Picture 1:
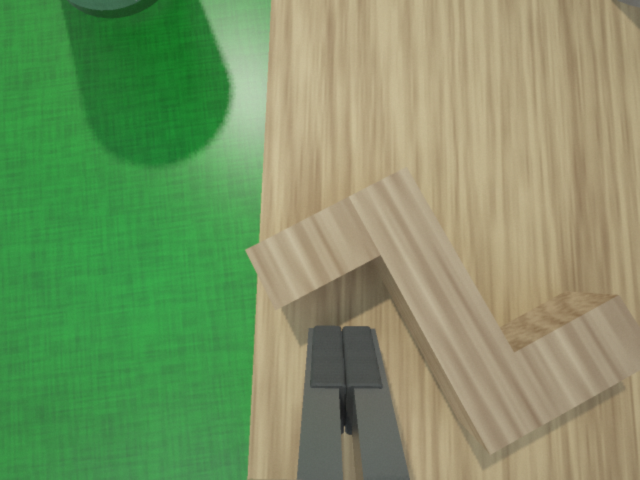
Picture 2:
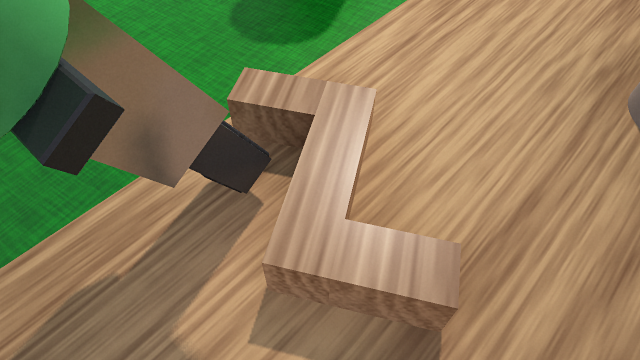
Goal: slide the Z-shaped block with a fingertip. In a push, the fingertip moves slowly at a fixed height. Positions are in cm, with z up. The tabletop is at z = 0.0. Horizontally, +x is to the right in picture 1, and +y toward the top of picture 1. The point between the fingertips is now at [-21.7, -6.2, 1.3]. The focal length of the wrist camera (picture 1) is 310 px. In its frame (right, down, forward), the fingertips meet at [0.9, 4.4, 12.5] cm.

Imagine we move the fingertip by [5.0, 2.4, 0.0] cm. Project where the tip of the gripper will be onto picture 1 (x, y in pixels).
[463, 289]

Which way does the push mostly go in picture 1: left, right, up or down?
right

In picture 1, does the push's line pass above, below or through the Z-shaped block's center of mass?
Through it

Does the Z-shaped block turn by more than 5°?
No

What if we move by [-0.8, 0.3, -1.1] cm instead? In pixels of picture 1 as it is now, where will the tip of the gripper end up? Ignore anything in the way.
[321, 336]

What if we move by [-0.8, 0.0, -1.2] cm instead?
[322, 342]

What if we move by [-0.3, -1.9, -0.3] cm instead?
[332, 395]

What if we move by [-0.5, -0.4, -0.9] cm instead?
[329, 351]

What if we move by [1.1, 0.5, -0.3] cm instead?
[367, 334]

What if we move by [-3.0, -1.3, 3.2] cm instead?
[246, 418]
